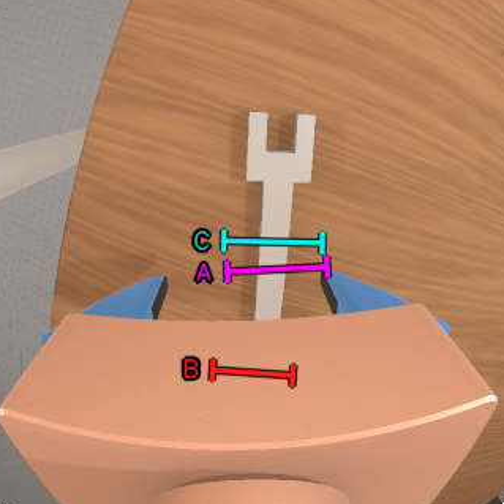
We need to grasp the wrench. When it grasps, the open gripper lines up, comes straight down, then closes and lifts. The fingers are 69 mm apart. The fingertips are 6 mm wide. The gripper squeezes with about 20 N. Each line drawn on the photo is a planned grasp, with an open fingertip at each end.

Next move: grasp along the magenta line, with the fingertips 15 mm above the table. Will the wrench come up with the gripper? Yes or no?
No
